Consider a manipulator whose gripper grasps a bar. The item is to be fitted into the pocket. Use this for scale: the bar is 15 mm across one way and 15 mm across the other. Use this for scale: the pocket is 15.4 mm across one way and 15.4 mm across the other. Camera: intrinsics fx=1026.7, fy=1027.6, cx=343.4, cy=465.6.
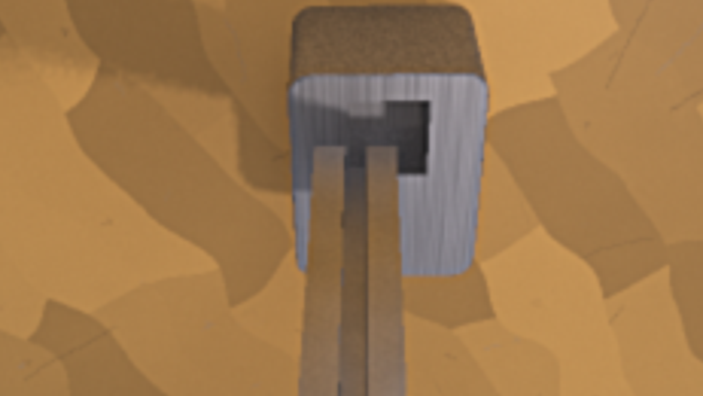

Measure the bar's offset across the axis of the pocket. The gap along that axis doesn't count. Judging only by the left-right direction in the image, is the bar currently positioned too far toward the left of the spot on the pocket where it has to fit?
Yes
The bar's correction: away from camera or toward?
Toward the camera.
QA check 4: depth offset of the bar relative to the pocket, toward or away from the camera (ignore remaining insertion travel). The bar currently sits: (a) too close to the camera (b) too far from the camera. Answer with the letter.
b
